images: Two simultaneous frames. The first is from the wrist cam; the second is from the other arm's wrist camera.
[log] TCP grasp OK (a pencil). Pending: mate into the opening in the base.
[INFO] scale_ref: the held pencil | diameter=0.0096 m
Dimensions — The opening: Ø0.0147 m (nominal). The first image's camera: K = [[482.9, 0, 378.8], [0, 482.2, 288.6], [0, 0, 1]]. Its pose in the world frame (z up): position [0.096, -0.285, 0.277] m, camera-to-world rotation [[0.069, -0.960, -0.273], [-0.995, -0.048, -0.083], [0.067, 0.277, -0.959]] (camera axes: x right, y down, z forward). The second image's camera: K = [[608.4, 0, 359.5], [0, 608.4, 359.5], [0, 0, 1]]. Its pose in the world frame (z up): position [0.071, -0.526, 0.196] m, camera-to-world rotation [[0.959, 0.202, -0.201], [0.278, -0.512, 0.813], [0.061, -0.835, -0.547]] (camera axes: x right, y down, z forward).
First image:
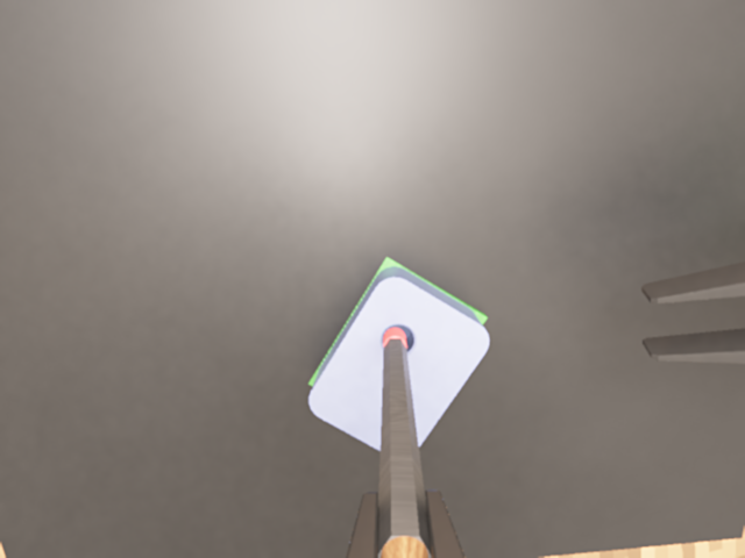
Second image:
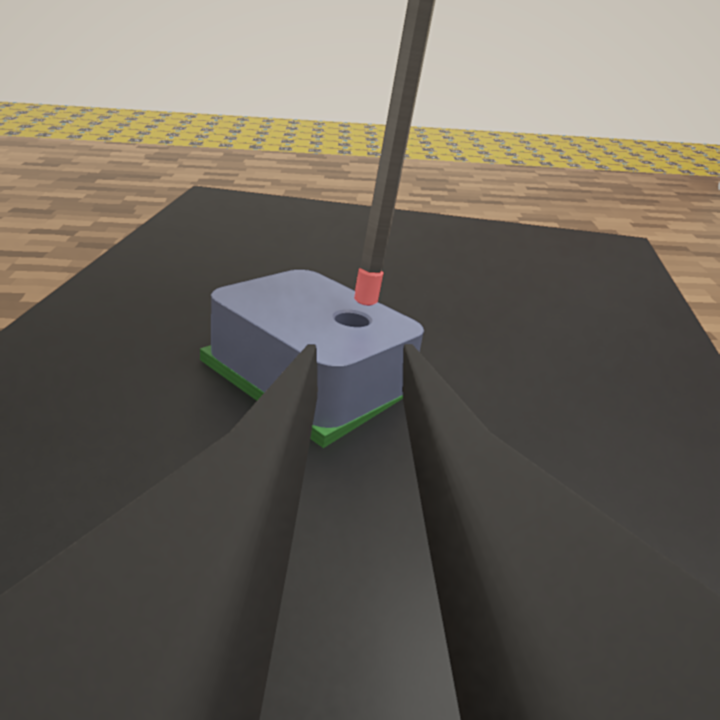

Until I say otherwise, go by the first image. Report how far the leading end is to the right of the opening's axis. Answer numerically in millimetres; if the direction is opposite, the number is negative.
-1.7
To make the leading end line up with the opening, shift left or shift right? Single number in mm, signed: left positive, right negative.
-1.7
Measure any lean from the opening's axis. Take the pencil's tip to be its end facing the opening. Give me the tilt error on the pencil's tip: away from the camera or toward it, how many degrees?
Away from the camera, 2°
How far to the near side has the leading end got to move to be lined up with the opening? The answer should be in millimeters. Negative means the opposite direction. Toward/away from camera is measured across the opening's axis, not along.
-4.2
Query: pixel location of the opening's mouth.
x=398, y=340
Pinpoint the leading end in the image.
x=394, y=337
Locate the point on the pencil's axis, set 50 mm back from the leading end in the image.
x=396, y=380
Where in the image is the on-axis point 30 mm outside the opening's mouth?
x=400, y=366
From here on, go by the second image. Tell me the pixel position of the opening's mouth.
x=352, y=318
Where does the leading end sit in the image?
x=365, y=301
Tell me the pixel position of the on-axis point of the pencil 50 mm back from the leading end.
x=388, y=178
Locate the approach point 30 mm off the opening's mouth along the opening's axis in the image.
x=361, y=248
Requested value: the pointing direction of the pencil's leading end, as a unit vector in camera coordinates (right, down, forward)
[-0.17, 0.86, 0.49]
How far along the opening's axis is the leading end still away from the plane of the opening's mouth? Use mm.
7.5 mm
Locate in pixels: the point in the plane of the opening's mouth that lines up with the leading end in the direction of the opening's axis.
x=362, y=318
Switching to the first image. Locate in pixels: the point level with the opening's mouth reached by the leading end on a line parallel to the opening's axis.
x=394, y=332
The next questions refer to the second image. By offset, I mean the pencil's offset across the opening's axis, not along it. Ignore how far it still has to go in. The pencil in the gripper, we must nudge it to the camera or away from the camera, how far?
To the camera, 1.3 mm.
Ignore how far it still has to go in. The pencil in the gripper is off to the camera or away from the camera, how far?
Away from the camera, 1.3 mm.
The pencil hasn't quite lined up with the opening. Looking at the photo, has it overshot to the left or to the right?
It has overshot to the right.
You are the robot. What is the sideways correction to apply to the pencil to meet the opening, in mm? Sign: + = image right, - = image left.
-4.3 mm
